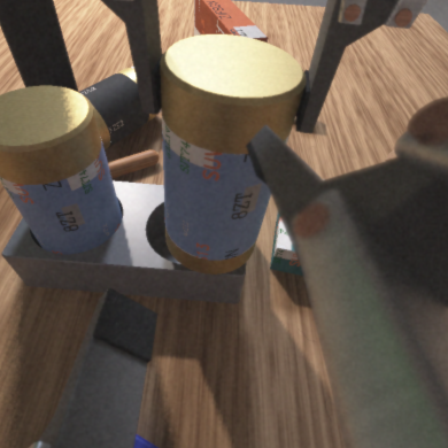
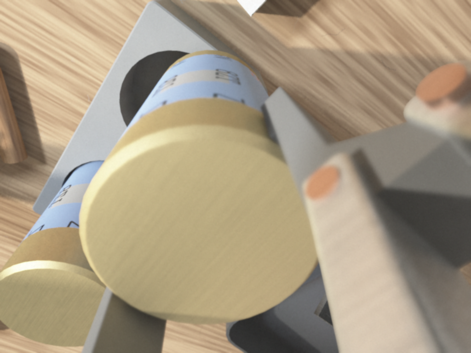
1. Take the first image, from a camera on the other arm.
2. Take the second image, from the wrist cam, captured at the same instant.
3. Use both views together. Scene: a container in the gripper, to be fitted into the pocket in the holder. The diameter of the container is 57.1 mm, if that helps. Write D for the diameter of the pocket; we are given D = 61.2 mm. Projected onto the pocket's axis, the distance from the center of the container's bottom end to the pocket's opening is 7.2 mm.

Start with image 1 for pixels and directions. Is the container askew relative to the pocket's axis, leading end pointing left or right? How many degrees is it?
left, 3°
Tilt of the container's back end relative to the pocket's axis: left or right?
right
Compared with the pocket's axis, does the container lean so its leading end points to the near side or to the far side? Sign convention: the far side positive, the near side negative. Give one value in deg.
-1
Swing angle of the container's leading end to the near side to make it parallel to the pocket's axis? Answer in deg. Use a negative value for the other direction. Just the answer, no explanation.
-1
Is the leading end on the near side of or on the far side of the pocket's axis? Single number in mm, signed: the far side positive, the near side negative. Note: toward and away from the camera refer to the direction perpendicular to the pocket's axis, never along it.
-15
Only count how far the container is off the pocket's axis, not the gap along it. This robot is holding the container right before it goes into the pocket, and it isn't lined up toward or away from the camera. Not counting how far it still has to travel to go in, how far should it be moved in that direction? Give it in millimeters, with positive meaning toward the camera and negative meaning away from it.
-15 mm
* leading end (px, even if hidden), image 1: (210, 237)
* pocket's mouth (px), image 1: (190, 226)
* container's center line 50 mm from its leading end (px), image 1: (218, 179)
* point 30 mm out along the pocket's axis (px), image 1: (190, 196)
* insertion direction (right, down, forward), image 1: [-0.05, 0.64, 0.76]
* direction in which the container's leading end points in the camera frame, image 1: [-0.10, 0.65, 0.75]
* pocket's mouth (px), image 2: (176, 108)
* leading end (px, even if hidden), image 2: (211, 106)
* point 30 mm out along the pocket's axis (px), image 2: (169, 130)
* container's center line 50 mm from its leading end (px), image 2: (210, 143)
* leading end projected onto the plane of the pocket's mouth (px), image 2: (211, 102)
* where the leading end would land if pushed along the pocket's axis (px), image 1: (210, 244)
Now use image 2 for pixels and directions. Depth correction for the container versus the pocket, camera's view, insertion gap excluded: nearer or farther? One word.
farther
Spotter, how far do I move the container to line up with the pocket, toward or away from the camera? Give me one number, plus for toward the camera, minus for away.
-8 mm
